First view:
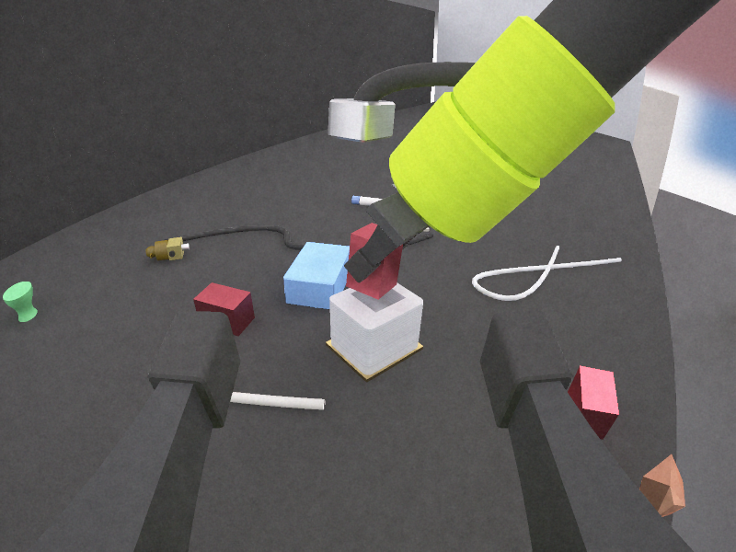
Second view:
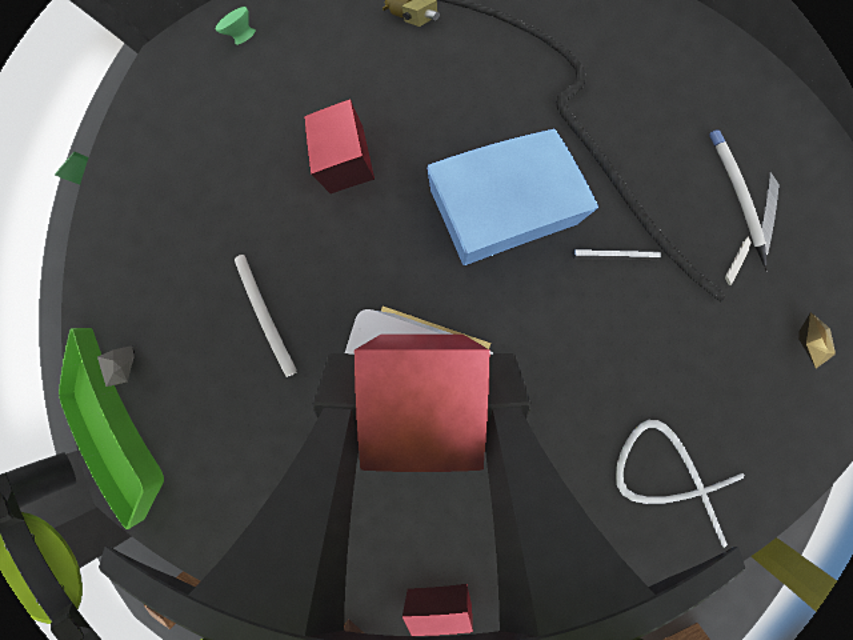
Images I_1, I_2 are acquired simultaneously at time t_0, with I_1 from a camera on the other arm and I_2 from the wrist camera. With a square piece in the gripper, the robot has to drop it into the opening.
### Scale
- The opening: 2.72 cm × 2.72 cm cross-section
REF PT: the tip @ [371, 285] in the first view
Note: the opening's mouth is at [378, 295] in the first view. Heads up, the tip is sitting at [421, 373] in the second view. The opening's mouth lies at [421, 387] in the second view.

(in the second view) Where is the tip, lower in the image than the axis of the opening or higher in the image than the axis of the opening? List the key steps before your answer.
Tip at [421, 373], opening at [421, 387]
Gap along the axis ≈ 5.9 mm
Pushed straight in, it lands at [423, 370]
Its miss has a component of 16.6 px toward the top of the picture
Scale that way ≈ 2.9 px/mm
Offset = 16.6 / 2.9 = 5.7 mm
So: Higher

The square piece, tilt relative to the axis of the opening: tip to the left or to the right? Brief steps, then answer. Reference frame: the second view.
Tip at [421, 373]
30 mm back along its center line: [421, 401]
If it were straight, that would be at [409, 396]
The difference has a component of 12.5 px to the right
At about 4.52 px/mm, that's 12.5 / 4.52 = 2.8 mm
Its tail end leans asin(2.8 / 30) = 5° that way, so its tip points to the left
So: Left

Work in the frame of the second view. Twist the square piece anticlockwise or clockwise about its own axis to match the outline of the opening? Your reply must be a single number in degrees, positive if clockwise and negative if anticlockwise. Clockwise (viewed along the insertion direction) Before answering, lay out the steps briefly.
Across its tip, its midline runs from [381, 373] to [461, 373]
Matched to the opening, that would run from [383, 360] to [459, 386]
So it's rolled about 19° anticlockwise
So: 19
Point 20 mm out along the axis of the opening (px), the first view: [379, 270]
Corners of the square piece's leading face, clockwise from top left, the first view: [345, 286], [365, 272], [396, 284], [378, 299]
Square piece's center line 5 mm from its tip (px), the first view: [372, 279]
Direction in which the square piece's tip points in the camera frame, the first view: [-0.10, 0.88, 0.47]
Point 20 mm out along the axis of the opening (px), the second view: [414, 402]
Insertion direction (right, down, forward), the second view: [0.09, 0.00, 1.00]
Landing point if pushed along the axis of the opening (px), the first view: [371, 292]

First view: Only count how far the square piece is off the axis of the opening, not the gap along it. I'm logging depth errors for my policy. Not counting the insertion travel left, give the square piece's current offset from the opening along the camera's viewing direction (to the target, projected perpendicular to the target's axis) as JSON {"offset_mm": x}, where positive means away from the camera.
{"offset_mm": 3.4}

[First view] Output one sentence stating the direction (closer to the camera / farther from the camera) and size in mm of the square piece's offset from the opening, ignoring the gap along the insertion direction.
The square piece is 3.4 mm farther from the camera.
